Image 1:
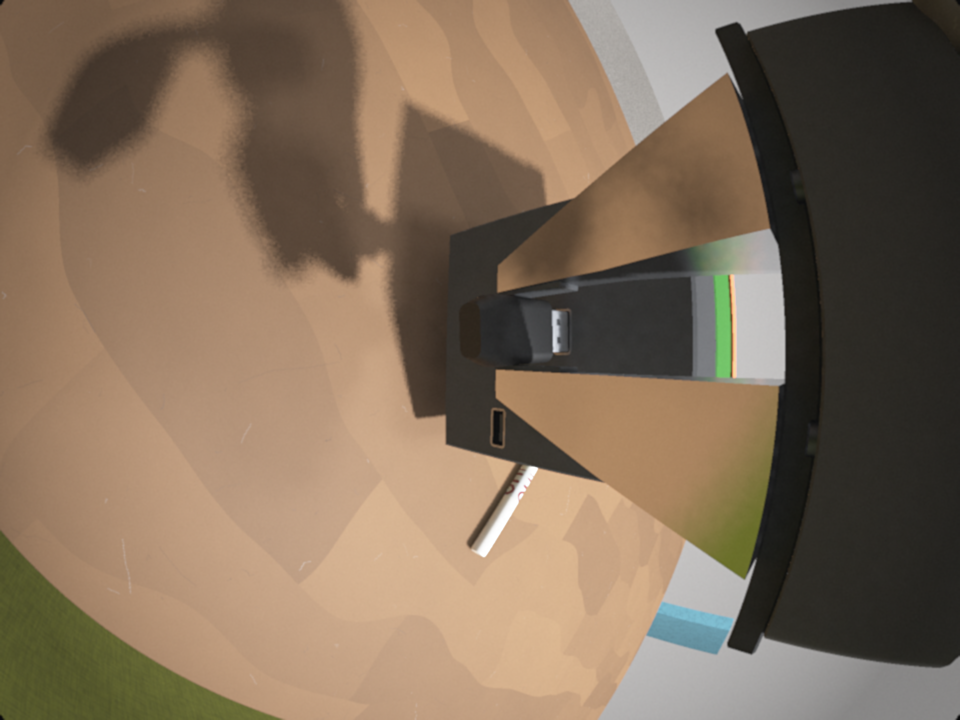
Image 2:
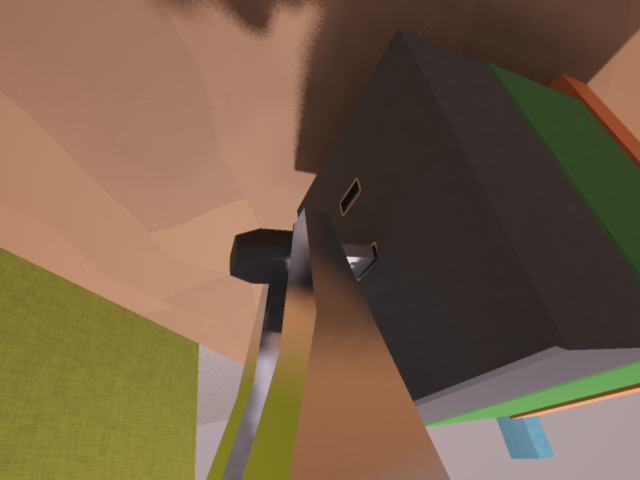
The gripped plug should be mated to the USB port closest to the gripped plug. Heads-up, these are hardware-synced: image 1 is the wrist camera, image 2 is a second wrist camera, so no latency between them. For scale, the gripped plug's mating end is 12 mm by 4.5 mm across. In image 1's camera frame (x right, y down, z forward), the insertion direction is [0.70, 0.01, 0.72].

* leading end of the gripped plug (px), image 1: (562, 331)
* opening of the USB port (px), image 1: (562, 331)
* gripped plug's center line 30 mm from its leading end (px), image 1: (496, 330)
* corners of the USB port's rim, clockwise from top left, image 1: (555, 312), (569, 310), (569, 352), (555, 352)
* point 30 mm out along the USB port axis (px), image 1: (497, 323)
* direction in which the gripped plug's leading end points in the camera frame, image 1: [0.70, -0.05, 0.71]
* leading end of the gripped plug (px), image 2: (364, 262)
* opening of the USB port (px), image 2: (366, 262)
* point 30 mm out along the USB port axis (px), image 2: (270, 253)
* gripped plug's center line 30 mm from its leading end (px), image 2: (267, 257)
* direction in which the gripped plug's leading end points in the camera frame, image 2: [0.93, 0.07, 0.35]
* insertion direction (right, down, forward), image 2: [0.91, 0.10, 0.40]
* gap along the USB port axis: 0.5 mm
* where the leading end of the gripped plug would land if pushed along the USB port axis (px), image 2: (366, 262)
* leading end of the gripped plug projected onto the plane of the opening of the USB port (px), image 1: (562, 331)
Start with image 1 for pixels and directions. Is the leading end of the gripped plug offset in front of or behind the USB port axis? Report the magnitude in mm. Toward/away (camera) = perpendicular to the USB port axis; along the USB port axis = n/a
in front, 0.2 mm
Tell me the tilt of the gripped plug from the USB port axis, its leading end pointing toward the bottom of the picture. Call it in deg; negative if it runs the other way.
-4
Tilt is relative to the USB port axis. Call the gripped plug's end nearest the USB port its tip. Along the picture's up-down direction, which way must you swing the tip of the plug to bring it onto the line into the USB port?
Downward
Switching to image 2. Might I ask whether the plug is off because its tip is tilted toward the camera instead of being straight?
Yes
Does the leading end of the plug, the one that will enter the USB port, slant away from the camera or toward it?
toward
